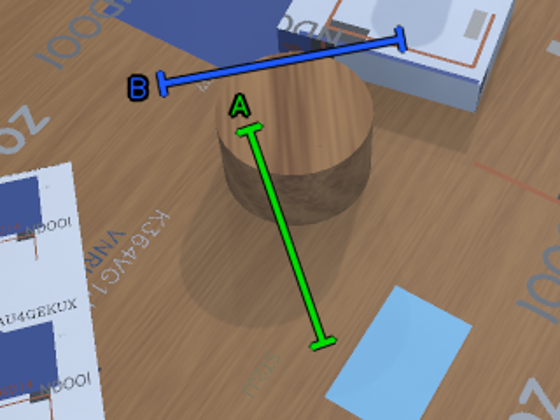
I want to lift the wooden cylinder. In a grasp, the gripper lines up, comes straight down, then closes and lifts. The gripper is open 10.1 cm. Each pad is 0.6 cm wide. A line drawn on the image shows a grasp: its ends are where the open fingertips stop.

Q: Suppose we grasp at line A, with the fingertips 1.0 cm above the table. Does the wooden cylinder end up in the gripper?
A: No.
